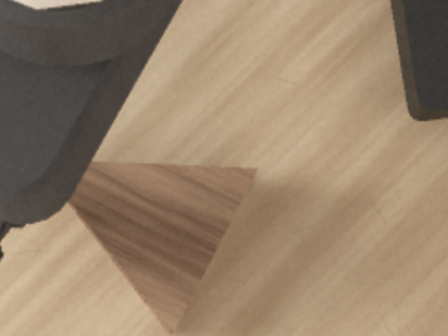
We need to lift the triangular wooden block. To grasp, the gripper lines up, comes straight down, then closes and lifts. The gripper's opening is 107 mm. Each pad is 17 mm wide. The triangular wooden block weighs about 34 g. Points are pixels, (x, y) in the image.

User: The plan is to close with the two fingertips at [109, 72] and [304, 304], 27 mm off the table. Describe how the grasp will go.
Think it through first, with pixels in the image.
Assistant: Way in: clear.
Between the pads: nothing. They close 4 mm short of it.
Answer: The fingers miss it, and close on air.
